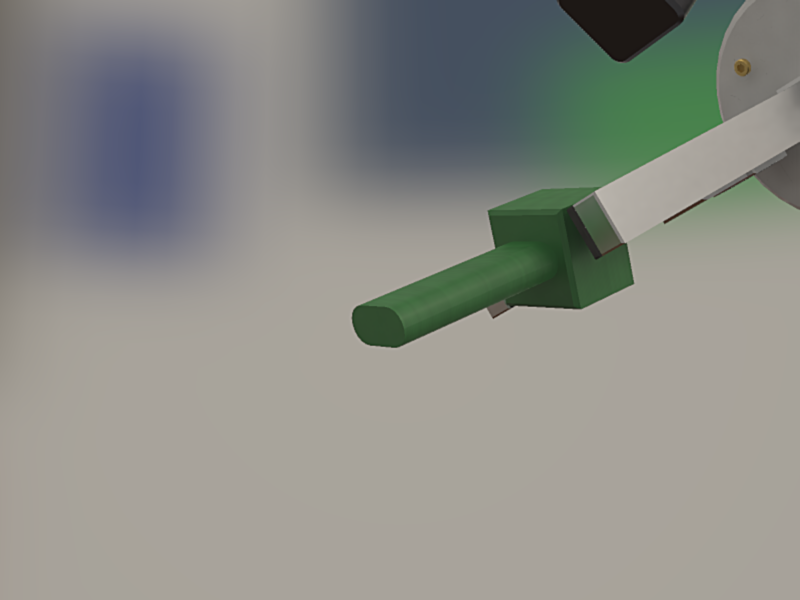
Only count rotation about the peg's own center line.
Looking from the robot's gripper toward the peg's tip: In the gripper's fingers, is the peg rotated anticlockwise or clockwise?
Anticlockwise
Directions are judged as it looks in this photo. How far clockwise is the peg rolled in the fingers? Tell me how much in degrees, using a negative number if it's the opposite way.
23
